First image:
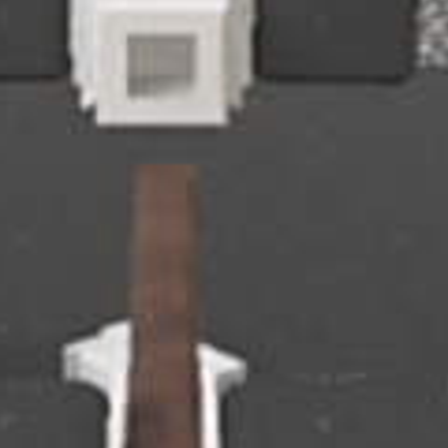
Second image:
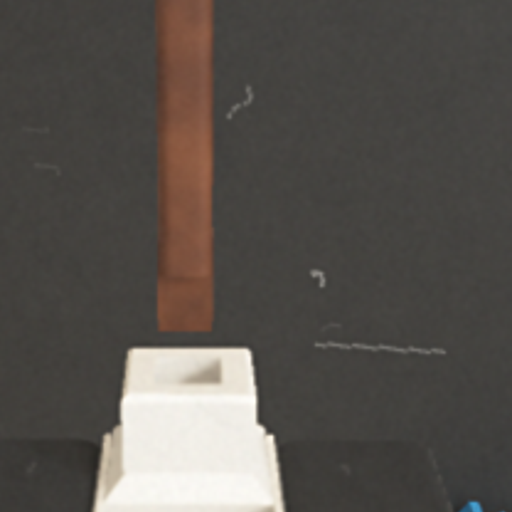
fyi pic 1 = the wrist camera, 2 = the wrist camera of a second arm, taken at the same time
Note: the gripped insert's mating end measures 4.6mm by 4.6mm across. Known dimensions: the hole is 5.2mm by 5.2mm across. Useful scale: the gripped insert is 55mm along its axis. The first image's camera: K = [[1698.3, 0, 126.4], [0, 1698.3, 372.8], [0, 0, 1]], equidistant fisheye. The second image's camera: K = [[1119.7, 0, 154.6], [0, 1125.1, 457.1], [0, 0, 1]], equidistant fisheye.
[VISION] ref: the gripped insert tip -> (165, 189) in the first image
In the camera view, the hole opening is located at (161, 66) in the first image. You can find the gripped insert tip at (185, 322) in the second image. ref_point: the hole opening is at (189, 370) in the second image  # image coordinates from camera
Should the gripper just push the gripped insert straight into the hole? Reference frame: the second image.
Not yet. Move the gripped insert 10.2 mm to the near side. Then guide it straight in.
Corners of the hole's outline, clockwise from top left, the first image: (127, 34), (196, 34), (195, 98), (127, 98)
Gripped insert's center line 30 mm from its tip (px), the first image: (164, 376)
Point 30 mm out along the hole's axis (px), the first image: (159, 229)
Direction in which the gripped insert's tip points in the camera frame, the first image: [0.02, -0.48, 0.87]
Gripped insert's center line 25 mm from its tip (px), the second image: (184, 31)
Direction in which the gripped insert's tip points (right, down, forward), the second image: [0.01, 0.88, 0.47]
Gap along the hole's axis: 0.2 mm
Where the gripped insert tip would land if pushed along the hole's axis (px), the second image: (185, 323)
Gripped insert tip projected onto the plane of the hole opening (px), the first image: (165, 189)
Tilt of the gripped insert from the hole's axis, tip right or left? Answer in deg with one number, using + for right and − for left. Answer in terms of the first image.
0
